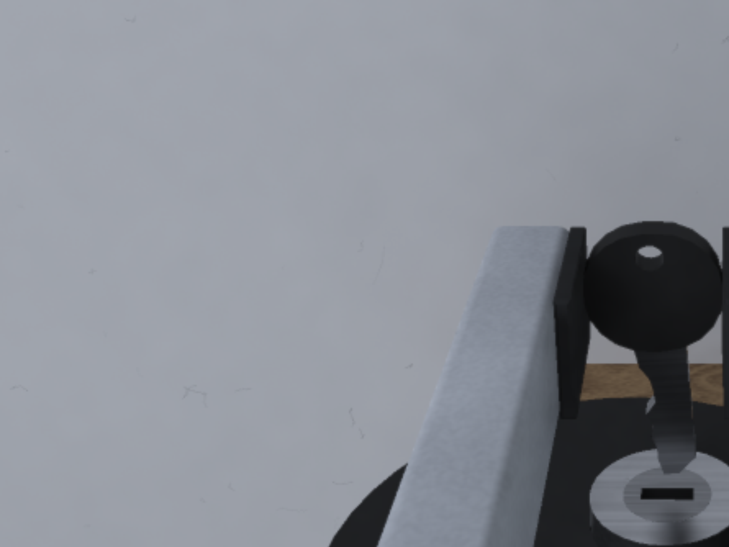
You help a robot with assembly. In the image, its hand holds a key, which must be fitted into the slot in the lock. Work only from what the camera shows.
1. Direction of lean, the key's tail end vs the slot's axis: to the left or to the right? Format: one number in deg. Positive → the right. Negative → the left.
-4
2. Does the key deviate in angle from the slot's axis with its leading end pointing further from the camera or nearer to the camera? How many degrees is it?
4° further
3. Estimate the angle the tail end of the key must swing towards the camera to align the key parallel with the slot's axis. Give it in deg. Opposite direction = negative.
-4
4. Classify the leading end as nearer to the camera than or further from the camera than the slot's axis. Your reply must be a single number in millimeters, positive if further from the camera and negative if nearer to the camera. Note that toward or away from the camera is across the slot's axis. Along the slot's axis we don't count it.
0
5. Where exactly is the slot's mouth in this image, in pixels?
(667, 494)
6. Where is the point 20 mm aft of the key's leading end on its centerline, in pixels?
(661, 363)
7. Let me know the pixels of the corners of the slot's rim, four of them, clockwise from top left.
(641, 488), (693, 488), (693, 500), (640, 500)
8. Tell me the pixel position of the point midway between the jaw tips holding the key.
(655, 281)
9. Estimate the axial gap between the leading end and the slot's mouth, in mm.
5
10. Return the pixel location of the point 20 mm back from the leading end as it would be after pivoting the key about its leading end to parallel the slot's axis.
(670, 357)
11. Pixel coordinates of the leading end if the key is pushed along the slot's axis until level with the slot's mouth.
(672, 492)
